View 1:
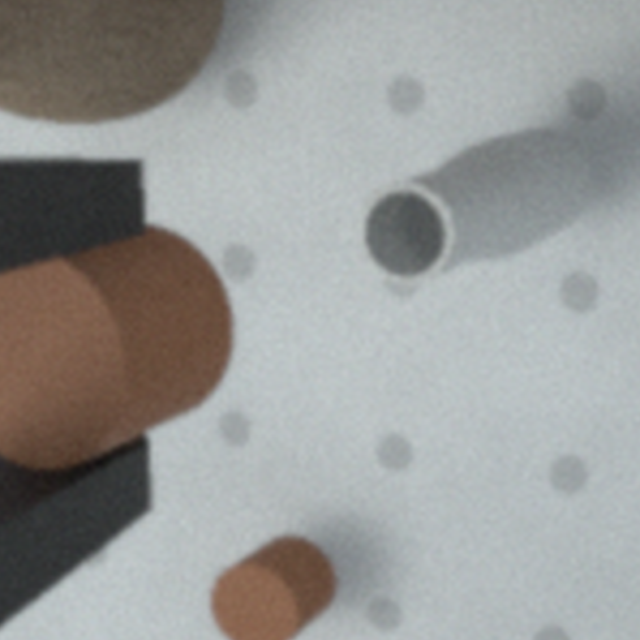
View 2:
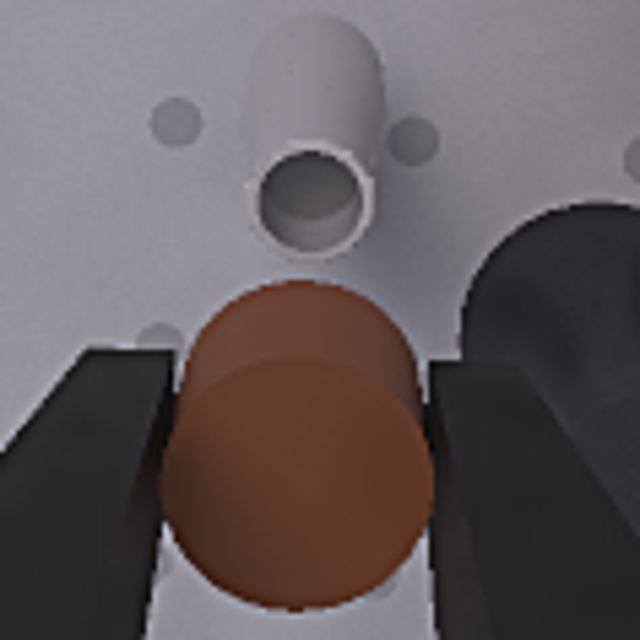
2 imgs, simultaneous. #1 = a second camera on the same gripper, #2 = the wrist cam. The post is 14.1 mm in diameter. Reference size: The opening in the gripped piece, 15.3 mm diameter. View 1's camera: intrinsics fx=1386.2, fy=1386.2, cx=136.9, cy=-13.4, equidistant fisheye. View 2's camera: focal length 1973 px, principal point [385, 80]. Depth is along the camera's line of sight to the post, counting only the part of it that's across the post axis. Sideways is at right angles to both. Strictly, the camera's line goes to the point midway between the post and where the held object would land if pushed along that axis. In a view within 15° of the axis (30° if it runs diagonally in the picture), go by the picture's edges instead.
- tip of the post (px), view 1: [404, 233]
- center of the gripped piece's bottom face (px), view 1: [147, 321]
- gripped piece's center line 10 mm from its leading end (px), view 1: [86, 341]
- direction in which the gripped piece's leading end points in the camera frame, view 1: [0.53, 0.03, 0.84]
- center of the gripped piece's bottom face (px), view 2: [301, 393]
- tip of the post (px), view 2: [310, 202]
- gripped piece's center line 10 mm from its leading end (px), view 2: [299, 441]
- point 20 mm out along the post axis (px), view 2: [308, 254]
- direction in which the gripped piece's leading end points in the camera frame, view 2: [-0.03, -0.19, 0.98]
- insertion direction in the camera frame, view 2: [-0.03, -0.20, 0.98]
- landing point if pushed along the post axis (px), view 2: [310, 189]
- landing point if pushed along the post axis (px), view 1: [394, 234]
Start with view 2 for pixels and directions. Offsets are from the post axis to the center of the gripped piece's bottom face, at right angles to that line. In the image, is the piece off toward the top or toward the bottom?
Top
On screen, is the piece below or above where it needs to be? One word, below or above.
above
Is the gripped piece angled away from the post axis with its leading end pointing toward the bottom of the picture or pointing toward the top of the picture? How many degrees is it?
1° down
